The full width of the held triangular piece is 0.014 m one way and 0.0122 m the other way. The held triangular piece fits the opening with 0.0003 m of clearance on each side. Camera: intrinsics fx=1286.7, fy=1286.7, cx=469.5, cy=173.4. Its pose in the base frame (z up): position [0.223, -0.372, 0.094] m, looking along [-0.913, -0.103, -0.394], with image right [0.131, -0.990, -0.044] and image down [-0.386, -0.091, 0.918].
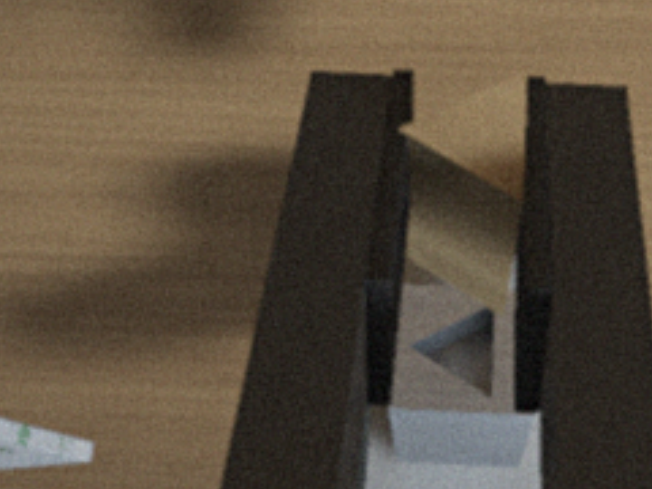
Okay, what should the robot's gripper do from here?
It's lined up and straight, so push it straight in.
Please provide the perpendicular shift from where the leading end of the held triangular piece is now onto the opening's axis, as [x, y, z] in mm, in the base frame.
[0.0, 0.2, 0.0]
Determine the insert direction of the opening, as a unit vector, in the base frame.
[-0.99, -0.11, 0.00]
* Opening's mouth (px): (465, 348)
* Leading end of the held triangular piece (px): (472, 260)
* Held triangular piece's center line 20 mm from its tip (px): (477, 199)
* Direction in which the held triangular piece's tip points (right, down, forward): [-0.02, 0.39, 0.92]
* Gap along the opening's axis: 40.2 mm
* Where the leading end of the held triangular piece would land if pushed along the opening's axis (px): (466, 348)
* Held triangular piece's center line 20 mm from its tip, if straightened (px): (477, 199)
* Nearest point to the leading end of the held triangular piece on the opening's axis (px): (471, 260)
